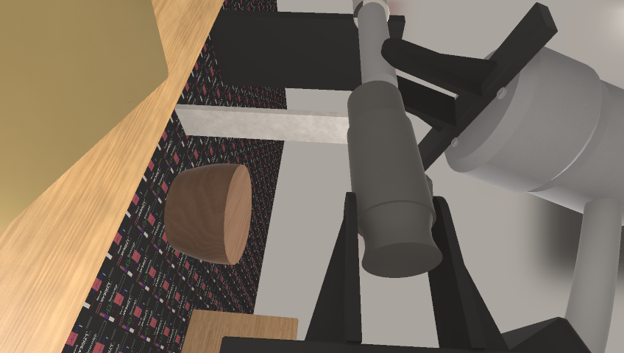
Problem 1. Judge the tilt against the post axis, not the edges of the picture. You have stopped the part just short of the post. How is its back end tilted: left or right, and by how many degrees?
Right, 3°

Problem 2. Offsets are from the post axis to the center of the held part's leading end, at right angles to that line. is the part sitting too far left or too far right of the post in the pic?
too far left

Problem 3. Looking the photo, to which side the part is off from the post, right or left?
Left
